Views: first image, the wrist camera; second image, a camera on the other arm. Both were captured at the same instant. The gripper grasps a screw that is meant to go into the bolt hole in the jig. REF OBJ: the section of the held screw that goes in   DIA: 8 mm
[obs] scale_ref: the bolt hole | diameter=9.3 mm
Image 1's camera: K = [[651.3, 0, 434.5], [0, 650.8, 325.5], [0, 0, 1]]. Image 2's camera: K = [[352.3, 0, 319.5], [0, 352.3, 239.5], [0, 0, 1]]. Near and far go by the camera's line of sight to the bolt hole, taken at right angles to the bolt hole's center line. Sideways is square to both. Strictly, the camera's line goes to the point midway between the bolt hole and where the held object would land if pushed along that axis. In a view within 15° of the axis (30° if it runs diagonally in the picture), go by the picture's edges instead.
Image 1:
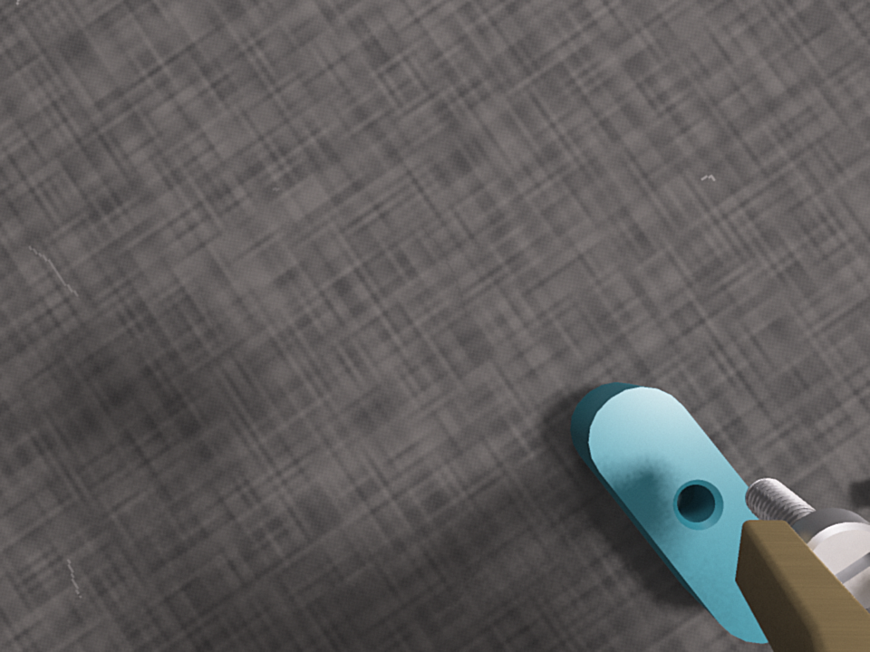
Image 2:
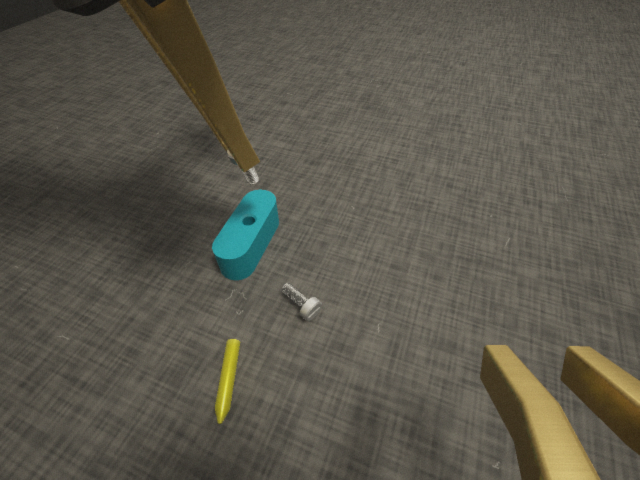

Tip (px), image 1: (764, 496)
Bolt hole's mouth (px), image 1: (698, 504)
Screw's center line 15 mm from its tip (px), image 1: (806, 533)
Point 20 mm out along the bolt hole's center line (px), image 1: (734, 527)
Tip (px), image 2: (253, 180)
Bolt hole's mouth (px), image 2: (248, 219)
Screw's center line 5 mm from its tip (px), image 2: (250, 175)
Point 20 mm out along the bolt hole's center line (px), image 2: (243, 199)
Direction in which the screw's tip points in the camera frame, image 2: [0.17, 0.55, 0.82]
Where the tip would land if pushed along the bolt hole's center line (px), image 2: (260, 214)
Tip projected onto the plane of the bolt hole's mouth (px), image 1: (700, 466)
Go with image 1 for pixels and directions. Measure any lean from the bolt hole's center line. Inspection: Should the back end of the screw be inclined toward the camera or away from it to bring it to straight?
The back end should be inclined 6° toward the camera.
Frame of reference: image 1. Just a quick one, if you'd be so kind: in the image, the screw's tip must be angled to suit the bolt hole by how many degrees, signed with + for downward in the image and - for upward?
+10°
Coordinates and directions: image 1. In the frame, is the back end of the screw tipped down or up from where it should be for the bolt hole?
down
